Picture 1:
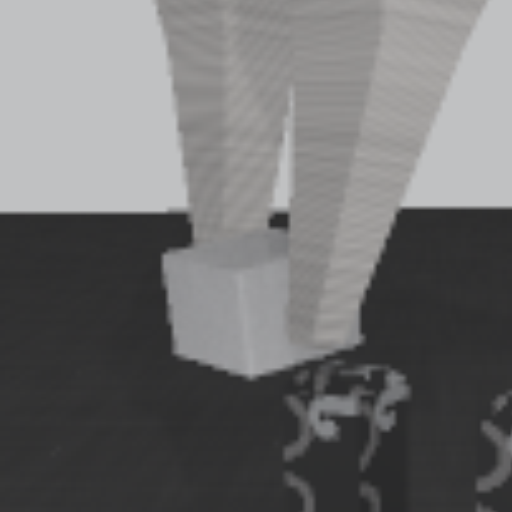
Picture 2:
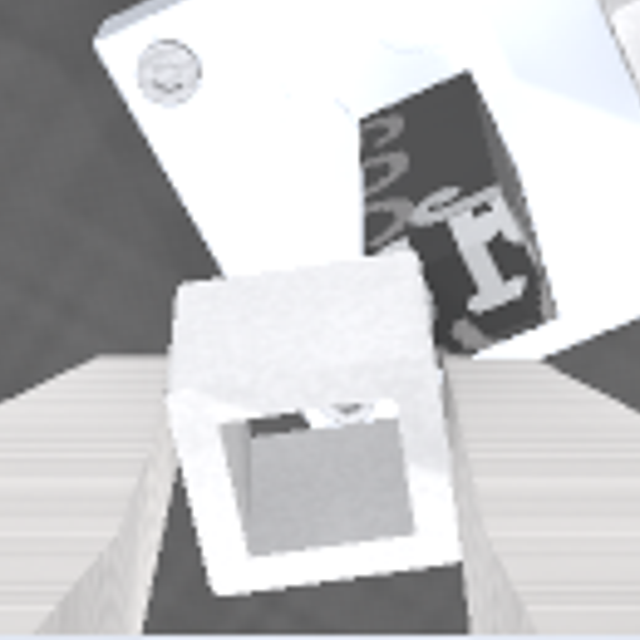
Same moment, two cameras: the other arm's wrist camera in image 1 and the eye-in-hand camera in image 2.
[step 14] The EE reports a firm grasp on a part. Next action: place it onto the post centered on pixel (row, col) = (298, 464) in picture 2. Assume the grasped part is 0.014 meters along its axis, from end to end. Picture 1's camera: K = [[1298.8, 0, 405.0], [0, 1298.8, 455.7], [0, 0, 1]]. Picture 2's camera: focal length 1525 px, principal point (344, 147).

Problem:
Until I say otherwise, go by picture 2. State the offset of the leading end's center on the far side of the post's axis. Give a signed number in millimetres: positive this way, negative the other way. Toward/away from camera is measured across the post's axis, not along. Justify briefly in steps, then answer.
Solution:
Picture 2: leading end at (314, 364), post at (464, 298)
Picture 1: leading end at (268, 349), post at (344, 369)
Let g be the gap along the axis, d the offset away from picture 2's camera, and s the offset to the right in picture 2
s ≈ -11.8 mm
In picture 2 it looks 3.2 mm out along the axis: 0.46 g + 0.88 d + 0.1 s = 3.2
In picture 1 it looks 2.9 mm out along the axis: 0.98 g - 0.12 d - 0.18 s = 2.9
Solving: g = 1.3 mm, d = 4.3 mm
Final answer: 4.3
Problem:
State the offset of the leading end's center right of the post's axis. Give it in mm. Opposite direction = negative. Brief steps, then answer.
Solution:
Leading end at (314, 364), post at (464, 298)
Gap along the axis ≈ 1.3 mm
Pushed straight on, it lands at (315, 356)
Its miss has a component of 152.2 px left
Scale that way ≈ 12.87 px/mm
Offset = 152.2 / 12.87 = 11.8 mm
Final answer: -11.8
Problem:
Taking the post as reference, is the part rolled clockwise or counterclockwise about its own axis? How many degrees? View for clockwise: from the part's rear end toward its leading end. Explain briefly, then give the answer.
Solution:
Across its leading end, its midline runs from (197, 381) to (432, 347)
Matched to the post, that would run from (209, 409) to (422, 319)
So it's rolled about 17° clockwise
Final answer: clockwise, 17°
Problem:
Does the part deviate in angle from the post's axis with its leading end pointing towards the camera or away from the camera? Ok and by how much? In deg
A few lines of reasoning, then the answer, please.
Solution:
If it were straight, the part would be seen about 29° from end-on
It's seen about 35° from end-on
Its rear end leans 35 - 29 = 6° away from the camera, so its leading end points towards the camera
Final answer: towards, 6°
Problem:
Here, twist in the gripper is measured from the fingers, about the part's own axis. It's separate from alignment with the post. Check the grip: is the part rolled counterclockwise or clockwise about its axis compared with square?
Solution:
counterclockwise
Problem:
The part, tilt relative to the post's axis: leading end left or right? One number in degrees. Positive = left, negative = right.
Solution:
2
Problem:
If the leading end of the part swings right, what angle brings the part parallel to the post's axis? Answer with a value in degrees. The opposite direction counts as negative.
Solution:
2
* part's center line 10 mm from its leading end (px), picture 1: (259, 276)
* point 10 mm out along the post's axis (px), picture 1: (342, 291)
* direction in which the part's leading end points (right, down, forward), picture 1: [0.08, 0.93, 0.36]
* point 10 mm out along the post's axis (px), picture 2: (474, 363)
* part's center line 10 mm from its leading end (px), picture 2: (318, 446)
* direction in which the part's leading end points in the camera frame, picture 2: [-0.04, -0.46, 0.89]
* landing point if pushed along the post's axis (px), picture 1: (269, 359)
